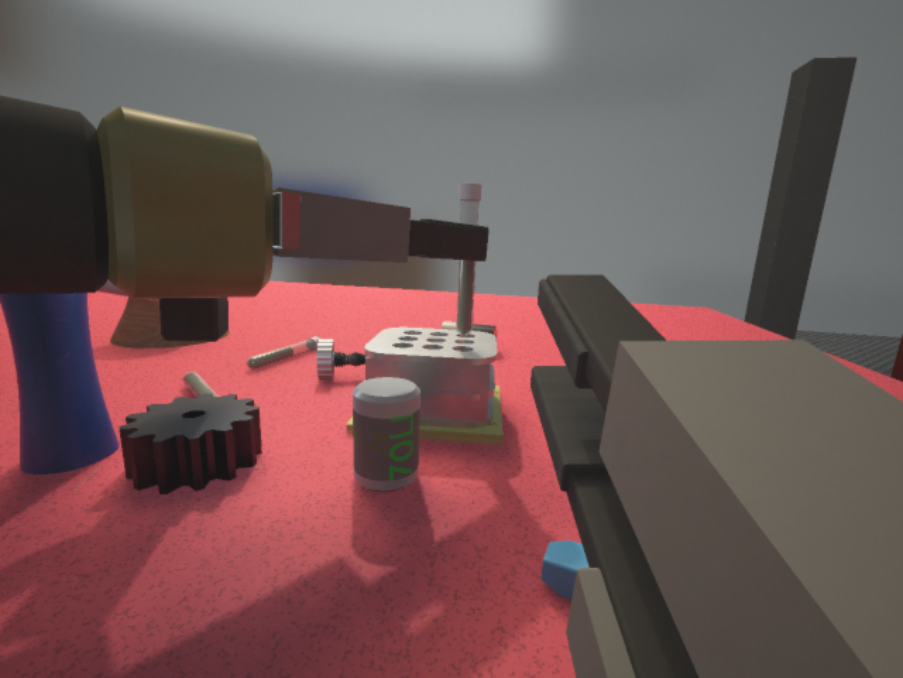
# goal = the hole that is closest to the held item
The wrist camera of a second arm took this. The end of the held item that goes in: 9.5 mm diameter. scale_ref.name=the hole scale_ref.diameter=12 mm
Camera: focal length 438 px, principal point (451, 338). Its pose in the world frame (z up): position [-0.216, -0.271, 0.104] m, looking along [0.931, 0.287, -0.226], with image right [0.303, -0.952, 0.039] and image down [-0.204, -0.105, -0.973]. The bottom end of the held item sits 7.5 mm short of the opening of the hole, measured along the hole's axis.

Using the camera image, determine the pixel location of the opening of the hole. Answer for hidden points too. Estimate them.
(462, 348)
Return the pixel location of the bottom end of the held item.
(463, 335)
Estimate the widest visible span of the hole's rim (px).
21 px
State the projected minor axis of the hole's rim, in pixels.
5 px
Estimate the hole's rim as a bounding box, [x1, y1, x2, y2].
[452, 346, 473, 351]
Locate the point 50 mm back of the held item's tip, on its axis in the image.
(467, 242)
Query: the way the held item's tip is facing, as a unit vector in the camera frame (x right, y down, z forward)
[-0.04, 0.97, 0.22]
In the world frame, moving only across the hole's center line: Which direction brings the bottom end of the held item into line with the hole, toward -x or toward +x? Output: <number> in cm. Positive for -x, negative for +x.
0.1
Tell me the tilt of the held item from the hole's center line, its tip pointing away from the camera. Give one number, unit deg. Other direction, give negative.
0
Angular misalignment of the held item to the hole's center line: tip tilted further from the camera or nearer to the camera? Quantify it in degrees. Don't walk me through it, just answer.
0 deg
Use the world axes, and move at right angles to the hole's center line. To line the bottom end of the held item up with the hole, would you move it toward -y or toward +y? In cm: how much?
0.0 cm
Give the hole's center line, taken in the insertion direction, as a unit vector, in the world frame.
[0.00, 0.00, -1.00]
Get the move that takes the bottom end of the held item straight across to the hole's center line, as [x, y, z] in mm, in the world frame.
[-1.2, -0.2, 0.0]
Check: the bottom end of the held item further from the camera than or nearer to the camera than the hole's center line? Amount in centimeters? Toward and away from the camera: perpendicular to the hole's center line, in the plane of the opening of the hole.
Unclear from this view: somewhere between 0.7 cm nearer and 0.7 cm further. I'd look again from closer, or from another side.
